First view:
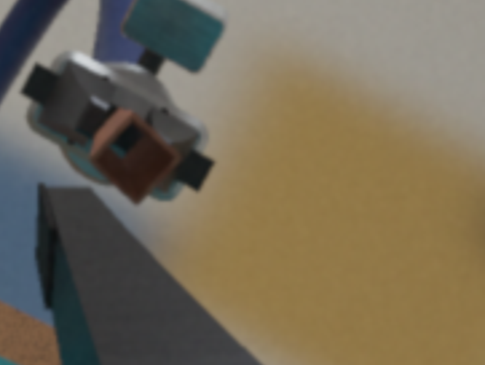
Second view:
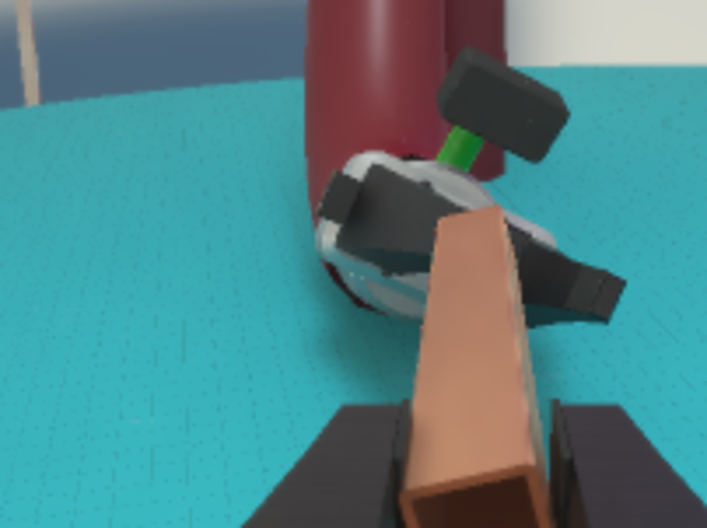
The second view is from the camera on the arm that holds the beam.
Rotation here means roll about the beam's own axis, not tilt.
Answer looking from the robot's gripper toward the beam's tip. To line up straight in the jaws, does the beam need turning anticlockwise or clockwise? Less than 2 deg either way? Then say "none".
Clockwise
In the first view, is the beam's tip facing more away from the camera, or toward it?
Toward
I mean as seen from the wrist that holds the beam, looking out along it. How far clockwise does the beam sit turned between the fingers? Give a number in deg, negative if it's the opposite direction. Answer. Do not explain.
-14
